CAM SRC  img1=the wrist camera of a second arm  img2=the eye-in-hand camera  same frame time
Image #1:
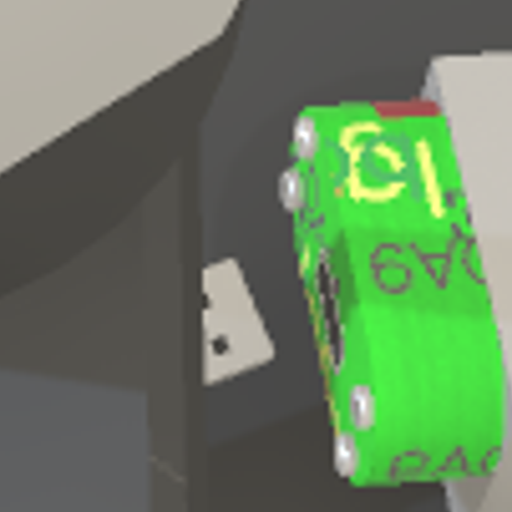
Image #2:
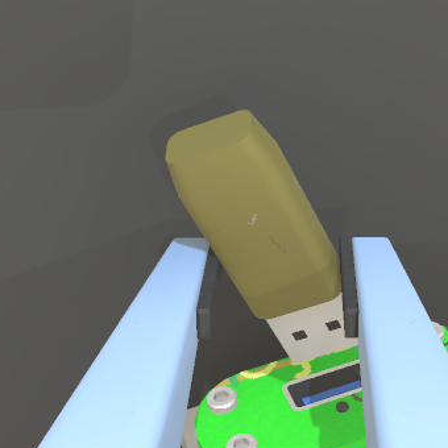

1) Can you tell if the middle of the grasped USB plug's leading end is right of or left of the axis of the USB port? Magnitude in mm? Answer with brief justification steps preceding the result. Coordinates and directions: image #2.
Tip at (330, 342), USB port at (329, 384)
Gap along the axis ≈ 9.1 mm
Pushed straight in, it lands at (334, 386)
Its miss has a component of 4.4 px right
Scale that way ≈ 6.44 px/mm
Offset = 4.4 / 6.44 = 0.7 mm
=> right, 0.7 mm
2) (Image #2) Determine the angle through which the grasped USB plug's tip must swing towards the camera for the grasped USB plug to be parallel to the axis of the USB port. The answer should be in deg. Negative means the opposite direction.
5
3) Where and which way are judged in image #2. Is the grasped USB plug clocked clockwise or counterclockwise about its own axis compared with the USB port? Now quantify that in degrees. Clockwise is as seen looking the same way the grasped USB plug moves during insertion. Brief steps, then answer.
Across its tip, its midline runs from (293, 353) to (367, 331)
Matched to the USB port, that would run from (295, 363) to (364, 322)
So it's rolled about 20° clockwise
=> clockwise, 20 degrees
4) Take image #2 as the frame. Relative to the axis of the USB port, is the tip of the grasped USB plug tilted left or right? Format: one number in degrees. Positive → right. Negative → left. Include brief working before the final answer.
Tip at (330, 342)
30 mm back along its center line: (248, 204)
If it were straight, that would be at (314, 177)
The difference has a component of 67.6 px left
At about 7.4 px/mm, that's 67.6 / 7.4 = 9.1 mm
Its tail end leans asin(9.1 / 30) = 18° that way, so its tip points right
=> 18
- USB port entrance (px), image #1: (330, 311)
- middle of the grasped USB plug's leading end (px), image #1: (250, 310)
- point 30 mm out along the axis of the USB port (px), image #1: (65, 331)
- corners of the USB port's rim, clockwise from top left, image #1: (324, 251), (344, 348), (336, 371), (316, 275)
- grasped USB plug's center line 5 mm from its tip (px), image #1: (210, 325)
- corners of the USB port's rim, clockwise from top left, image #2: (286, 386), (361, 362), (373, 383), (297, 408)
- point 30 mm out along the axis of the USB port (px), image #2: (314, 229)
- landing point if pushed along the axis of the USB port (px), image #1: (330, 304)
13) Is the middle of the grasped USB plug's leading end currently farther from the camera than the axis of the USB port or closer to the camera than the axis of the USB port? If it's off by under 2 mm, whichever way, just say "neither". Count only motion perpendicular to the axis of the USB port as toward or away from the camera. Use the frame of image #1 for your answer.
neither
